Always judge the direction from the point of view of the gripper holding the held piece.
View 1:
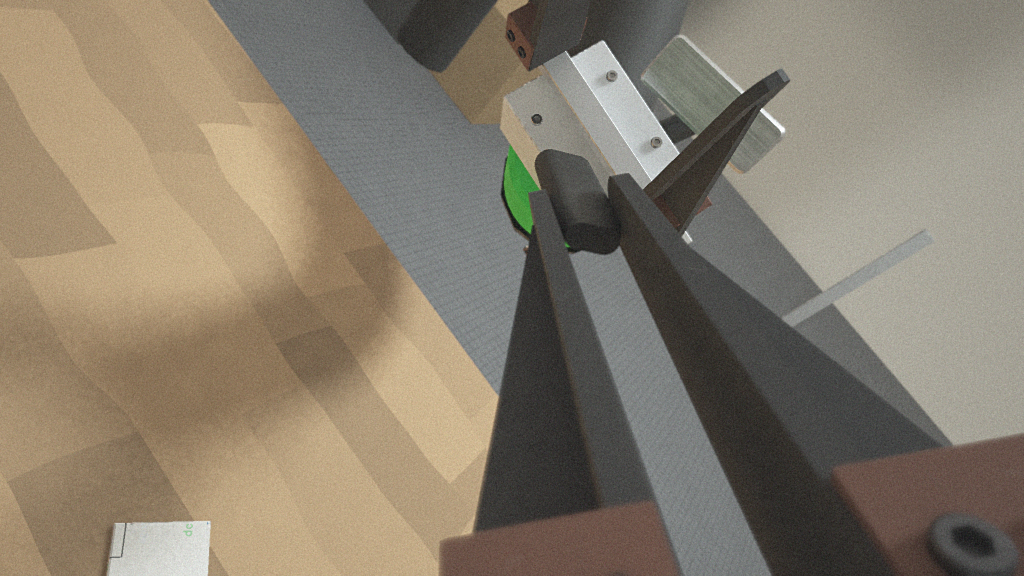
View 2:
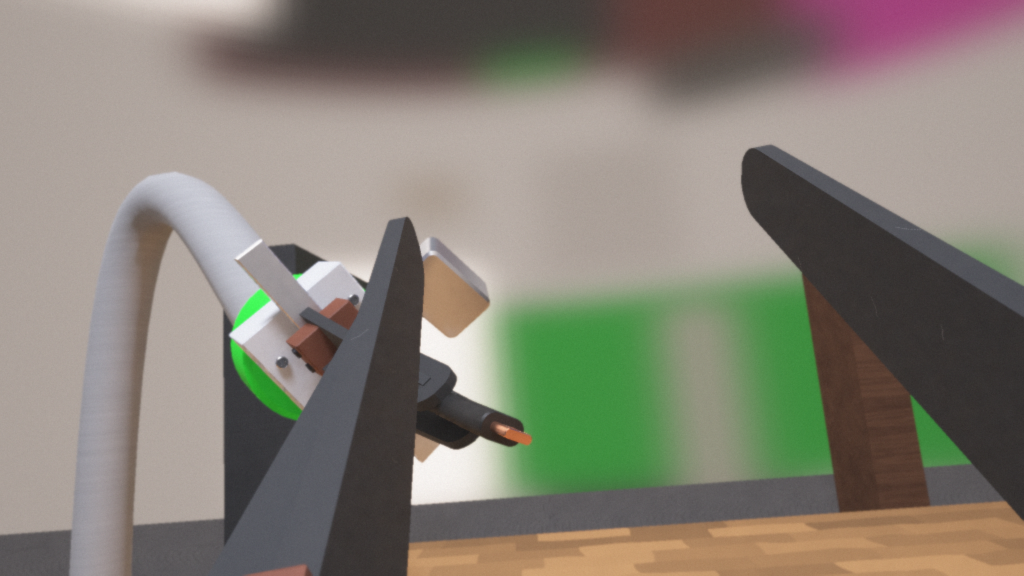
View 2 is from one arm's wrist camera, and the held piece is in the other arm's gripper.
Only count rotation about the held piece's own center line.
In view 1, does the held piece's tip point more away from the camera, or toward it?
Away
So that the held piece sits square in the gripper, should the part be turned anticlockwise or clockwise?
Anticlockwise
